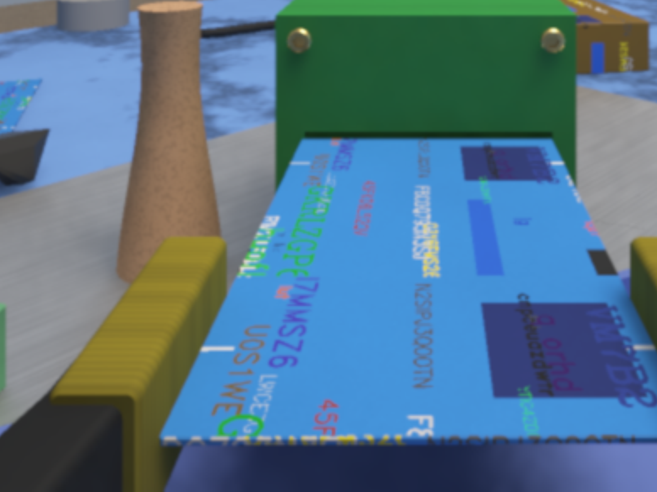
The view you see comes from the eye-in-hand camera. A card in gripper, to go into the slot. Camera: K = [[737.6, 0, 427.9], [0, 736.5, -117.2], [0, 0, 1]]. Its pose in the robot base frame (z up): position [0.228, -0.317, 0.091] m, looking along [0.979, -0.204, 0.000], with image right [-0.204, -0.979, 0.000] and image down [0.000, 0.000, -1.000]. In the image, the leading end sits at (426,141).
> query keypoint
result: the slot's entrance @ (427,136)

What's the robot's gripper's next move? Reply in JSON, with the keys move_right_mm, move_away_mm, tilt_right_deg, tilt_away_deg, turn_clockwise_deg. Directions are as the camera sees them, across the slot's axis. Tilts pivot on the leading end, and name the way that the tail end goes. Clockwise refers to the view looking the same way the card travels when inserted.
{"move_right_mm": 0.2, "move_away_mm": 0.0, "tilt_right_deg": 0, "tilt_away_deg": 0, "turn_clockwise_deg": 0}

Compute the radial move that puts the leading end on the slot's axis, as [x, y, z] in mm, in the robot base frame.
[0.0, -0.2, 0.0]

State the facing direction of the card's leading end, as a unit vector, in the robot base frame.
[0.98, -0.20, 0.00]

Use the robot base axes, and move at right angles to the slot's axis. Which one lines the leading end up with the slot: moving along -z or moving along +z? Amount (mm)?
0 mm

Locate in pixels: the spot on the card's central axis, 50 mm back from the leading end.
(427,258)

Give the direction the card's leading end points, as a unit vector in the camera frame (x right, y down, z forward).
[0.00, 0.00, 1.00]

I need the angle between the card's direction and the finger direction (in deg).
0°

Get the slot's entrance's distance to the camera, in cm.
17.2 cm

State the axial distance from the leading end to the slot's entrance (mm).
3 mm

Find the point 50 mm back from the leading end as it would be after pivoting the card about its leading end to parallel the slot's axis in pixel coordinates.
(426,258)
